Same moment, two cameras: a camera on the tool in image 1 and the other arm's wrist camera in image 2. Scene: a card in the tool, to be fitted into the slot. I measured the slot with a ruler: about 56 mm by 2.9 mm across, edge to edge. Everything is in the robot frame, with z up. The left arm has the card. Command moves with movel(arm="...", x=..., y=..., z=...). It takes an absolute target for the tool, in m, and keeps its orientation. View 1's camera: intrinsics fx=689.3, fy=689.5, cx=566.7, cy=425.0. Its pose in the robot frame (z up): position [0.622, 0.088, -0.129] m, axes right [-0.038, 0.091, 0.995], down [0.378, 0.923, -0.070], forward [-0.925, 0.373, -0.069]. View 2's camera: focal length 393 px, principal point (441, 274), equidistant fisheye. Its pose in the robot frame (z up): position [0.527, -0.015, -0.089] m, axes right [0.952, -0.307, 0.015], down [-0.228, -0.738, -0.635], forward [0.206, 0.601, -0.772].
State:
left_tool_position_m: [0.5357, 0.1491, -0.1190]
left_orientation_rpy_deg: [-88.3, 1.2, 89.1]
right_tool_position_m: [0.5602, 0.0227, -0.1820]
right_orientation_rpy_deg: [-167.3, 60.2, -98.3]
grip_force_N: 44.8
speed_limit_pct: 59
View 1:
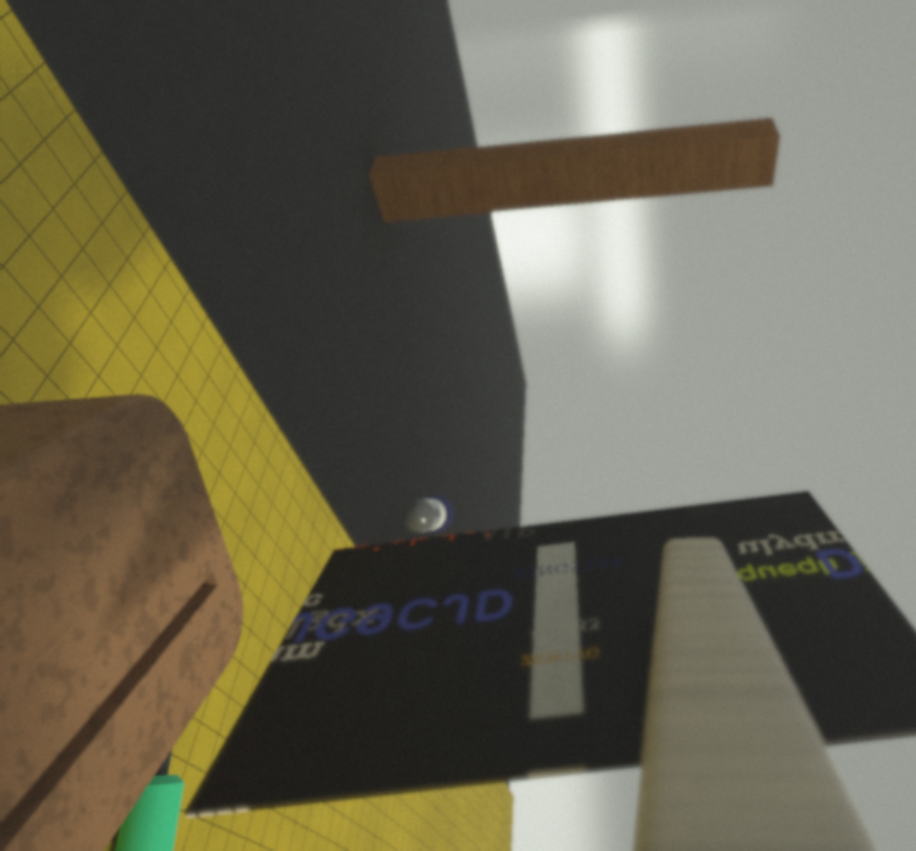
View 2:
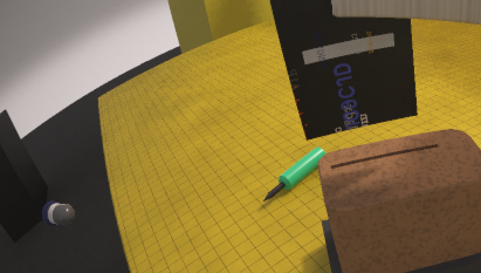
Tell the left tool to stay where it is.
movel(arm="left", x=0.5357, y=0.1491, z=-0.1190)
